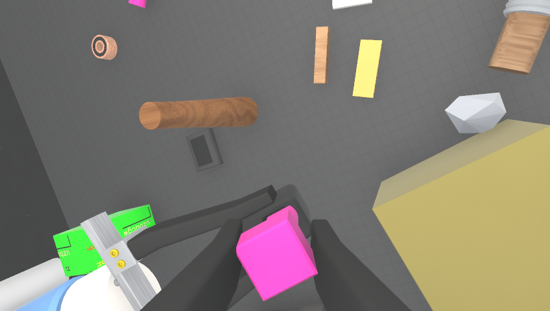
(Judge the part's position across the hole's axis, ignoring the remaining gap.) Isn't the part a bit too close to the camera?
Yes

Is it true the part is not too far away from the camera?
Yes

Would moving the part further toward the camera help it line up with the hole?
No

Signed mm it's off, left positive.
-3 mm

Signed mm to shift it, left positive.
3 mm

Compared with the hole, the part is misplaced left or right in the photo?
Right
